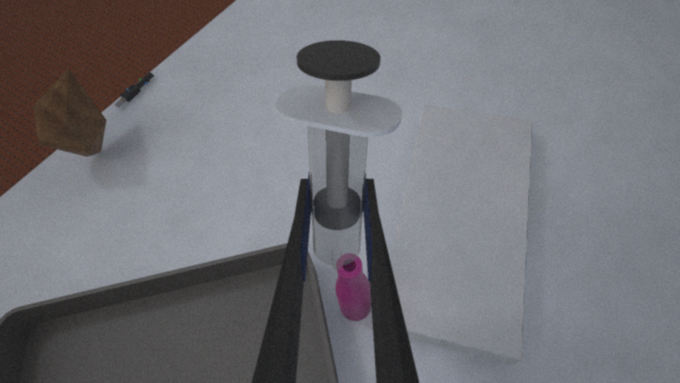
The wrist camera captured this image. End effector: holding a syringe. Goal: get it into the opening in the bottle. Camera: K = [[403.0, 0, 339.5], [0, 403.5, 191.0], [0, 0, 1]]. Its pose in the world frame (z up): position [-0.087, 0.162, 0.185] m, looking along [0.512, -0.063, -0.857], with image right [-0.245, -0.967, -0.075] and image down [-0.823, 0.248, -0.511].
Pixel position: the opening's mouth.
(349, 265)
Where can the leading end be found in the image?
(336, 267)
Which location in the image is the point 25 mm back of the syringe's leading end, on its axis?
(337, 224)
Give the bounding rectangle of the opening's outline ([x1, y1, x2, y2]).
[342, 259, 355, 271]
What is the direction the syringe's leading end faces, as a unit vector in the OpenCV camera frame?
[-0.01, 0.75, 0.66]
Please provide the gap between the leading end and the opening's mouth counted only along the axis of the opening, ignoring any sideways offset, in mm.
10.0
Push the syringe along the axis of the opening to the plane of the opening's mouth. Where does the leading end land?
(338, 275)
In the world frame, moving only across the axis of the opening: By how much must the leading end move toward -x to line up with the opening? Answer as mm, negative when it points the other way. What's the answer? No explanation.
-3.0
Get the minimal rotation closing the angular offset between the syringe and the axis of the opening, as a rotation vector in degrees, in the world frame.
[-9, -16, 0]
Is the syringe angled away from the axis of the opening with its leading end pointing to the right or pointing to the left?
left
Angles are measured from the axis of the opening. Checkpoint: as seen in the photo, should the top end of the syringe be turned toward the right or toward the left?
left
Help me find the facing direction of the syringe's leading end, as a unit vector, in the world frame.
[-0.27, 0.15, -0.95]
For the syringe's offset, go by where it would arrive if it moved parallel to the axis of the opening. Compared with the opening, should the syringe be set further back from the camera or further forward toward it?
Further back
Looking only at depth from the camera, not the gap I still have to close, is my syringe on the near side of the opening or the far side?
It's on the near side.
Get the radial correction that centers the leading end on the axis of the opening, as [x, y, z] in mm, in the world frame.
[3.0, -5.6, 0.0]
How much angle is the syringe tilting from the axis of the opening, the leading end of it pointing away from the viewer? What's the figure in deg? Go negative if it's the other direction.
-17
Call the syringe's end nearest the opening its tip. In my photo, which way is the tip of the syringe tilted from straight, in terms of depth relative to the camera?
Toward the camera
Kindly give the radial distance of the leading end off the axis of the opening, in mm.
6.4
